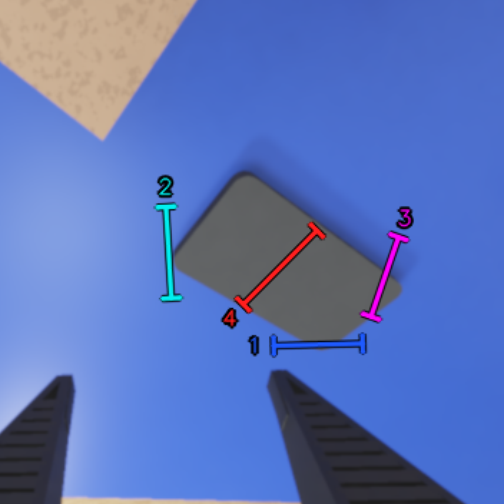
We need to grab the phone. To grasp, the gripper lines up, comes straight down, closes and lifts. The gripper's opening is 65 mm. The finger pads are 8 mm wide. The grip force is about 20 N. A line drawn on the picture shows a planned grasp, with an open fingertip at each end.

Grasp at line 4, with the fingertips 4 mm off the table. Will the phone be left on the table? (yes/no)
yes
